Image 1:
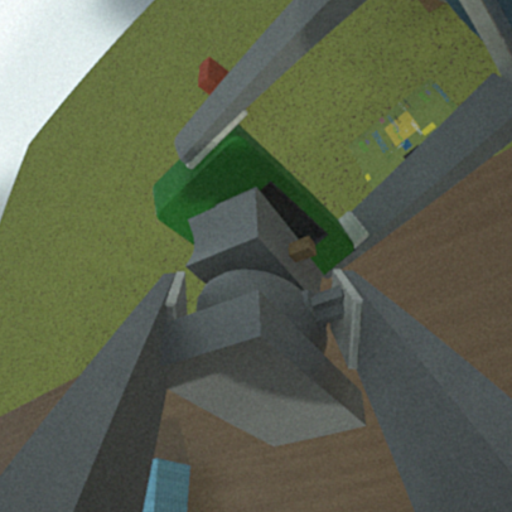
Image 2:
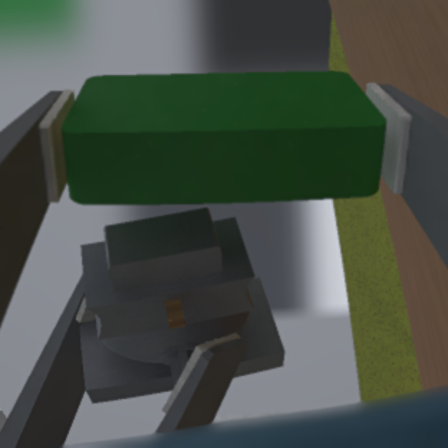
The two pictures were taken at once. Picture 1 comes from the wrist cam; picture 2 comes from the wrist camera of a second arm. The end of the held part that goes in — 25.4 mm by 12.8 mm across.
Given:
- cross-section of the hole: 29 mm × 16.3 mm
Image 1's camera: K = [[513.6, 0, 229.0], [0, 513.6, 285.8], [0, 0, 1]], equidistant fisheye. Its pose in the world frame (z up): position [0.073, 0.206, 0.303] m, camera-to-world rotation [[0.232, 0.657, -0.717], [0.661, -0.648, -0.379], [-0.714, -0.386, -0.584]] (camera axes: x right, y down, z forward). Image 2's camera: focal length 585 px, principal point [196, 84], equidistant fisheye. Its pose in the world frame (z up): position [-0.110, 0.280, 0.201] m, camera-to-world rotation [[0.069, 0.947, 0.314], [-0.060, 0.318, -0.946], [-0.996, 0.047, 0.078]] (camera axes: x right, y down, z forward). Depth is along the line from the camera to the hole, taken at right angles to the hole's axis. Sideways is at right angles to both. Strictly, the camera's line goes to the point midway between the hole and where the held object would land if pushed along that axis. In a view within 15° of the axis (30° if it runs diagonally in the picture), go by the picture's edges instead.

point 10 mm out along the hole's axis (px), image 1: [289, 245]
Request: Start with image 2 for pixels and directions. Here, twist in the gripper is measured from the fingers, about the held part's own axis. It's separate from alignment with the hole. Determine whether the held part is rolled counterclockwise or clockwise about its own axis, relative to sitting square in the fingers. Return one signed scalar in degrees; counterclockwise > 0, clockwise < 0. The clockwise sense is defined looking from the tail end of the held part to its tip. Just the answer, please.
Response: 31.2
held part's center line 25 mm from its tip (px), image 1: [263, 296]
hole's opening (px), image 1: [280, 227]
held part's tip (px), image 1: [259, 222]
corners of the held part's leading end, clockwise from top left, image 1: [217, 204], [256, 187], [297, 238], [261, 252]
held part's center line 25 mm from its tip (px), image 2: [170, 296]
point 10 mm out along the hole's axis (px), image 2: [234, 214]
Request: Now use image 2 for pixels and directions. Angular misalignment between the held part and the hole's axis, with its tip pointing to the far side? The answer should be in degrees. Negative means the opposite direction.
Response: -17.4
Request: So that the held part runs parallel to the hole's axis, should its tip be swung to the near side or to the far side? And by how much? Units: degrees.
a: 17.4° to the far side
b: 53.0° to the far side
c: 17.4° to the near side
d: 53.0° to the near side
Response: a
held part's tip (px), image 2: [159, 236]
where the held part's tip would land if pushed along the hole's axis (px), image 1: [247, 195]
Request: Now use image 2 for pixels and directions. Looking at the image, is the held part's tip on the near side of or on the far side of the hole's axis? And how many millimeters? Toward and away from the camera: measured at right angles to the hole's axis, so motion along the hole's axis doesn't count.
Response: 0.8 mm to the near side
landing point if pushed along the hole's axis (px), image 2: [156, 178]
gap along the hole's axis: 14.8 mm
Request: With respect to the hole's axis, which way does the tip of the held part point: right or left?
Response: left
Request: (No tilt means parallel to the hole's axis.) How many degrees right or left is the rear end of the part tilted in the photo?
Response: 2.9° right.
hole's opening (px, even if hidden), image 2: [235, 175]
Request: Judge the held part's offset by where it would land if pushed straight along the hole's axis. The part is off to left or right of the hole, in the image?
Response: Left
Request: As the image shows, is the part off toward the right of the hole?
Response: No
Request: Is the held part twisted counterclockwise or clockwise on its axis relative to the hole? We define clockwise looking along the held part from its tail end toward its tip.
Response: clockwise
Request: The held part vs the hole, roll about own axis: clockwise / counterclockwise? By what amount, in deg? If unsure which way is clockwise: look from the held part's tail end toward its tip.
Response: 10.0° clockwise
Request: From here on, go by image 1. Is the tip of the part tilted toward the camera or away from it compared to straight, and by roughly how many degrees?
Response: Toward the camera, 9.0°
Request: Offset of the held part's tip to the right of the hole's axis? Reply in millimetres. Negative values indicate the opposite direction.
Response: -5.1
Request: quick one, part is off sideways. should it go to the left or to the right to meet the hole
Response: to the right
